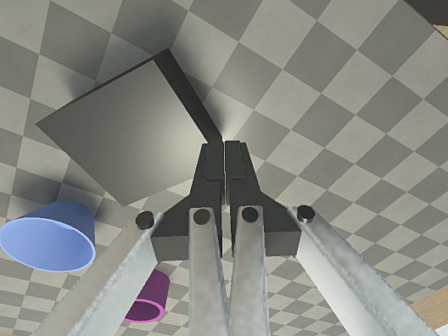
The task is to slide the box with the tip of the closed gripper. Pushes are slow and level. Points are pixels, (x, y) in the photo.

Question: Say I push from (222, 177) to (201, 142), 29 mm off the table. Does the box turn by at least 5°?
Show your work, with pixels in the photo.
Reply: In the photo, it goes mostly up.
The center of mass is at (144, 131).
The push's line passes right of the center of mass.
Pushing up, right of the center of mass, turns it counterclockwise.
Answer: Yes
